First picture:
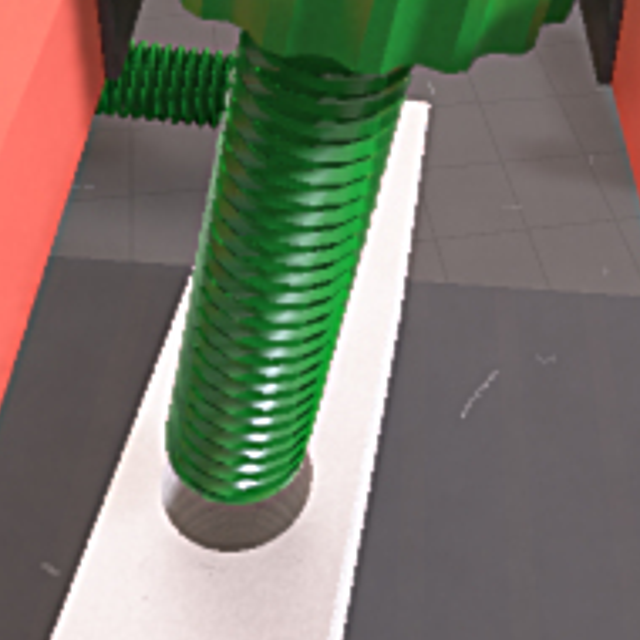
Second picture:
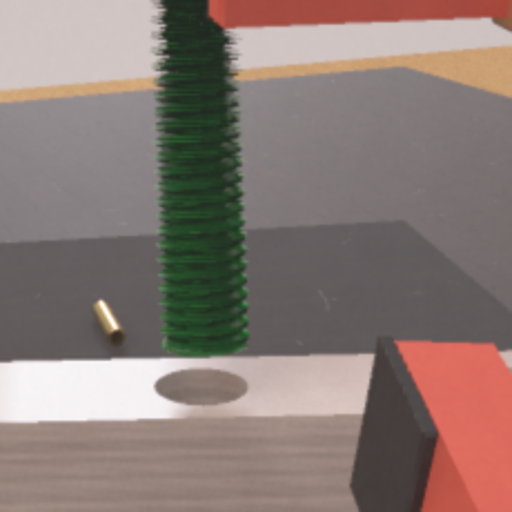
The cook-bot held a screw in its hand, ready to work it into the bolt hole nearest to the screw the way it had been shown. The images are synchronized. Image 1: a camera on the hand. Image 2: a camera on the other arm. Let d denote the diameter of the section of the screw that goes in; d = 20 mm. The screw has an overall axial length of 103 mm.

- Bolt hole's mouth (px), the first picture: (237, 477)
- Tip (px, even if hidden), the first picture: (236, 439)
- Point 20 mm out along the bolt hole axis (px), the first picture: (241, 385)
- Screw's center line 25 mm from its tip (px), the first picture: (265, 315)
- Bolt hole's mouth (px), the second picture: (201, 386)
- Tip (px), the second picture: (205, 346)
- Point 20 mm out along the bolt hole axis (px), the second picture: (201, 302)
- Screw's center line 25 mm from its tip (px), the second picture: (201, 235)
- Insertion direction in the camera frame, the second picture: [0.02, 0.93, 0.36]
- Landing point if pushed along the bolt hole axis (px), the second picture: (205, 386)
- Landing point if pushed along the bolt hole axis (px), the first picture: (234, 483)
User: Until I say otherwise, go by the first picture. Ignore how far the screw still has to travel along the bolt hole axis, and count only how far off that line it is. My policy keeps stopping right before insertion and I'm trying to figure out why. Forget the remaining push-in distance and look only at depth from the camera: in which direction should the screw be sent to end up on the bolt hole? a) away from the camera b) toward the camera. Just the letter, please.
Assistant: a
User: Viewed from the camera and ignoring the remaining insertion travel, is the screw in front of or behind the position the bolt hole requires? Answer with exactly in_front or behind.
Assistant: in_front
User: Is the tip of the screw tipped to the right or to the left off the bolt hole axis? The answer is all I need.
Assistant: Left
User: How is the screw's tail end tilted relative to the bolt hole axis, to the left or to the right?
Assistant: Right
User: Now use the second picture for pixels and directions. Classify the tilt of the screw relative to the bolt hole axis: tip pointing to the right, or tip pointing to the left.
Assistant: Right
